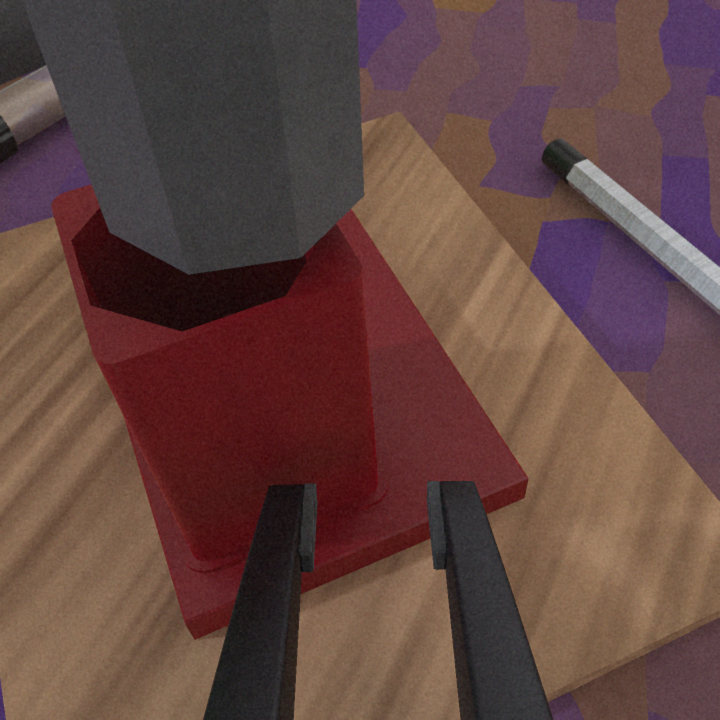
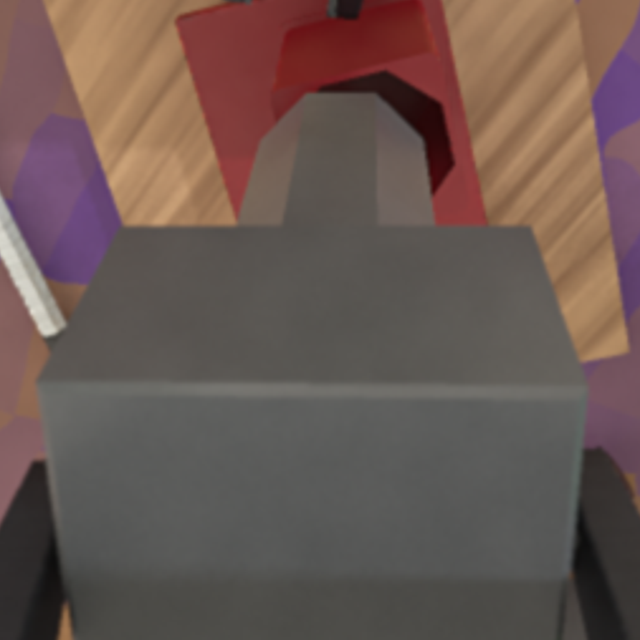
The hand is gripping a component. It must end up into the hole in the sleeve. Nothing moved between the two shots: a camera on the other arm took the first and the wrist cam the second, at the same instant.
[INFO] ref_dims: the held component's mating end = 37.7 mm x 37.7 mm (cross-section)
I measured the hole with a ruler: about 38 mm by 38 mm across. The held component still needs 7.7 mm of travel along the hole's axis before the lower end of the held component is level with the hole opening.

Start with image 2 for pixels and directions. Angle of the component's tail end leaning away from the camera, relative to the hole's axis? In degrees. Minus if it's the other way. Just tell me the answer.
-0.9

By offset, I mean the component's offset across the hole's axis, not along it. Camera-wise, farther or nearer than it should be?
Farther

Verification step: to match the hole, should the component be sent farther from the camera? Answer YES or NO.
NO

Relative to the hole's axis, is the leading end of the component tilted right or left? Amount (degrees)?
right, 1.0°

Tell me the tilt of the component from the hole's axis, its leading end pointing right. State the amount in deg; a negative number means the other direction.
+1.0

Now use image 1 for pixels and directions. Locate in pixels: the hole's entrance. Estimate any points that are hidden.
(198, 233)

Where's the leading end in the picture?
(234, 180)

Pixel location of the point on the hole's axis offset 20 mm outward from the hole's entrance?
(168, 126)

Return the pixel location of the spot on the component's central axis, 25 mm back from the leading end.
(203, 26)

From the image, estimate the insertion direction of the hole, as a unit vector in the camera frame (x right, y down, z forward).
[0.06, 0.63, 0.78]

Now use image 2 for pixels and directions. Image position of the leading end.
(341, 171)

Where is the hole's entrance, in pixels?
(371, 152)

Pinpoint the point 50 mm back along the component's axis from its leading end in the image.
(335, 255)

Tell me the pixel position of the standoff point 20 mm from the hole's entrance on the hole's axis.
(373, 181)

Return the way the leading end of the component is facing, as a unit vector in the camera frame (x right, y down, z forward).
[0.06, -0.42, 0.90]

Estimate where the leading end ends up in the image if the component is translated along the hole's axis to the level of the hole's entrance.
(341, 160)

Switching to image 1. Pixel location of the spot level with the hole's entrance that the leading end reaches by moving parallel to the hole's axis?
(243, 218)
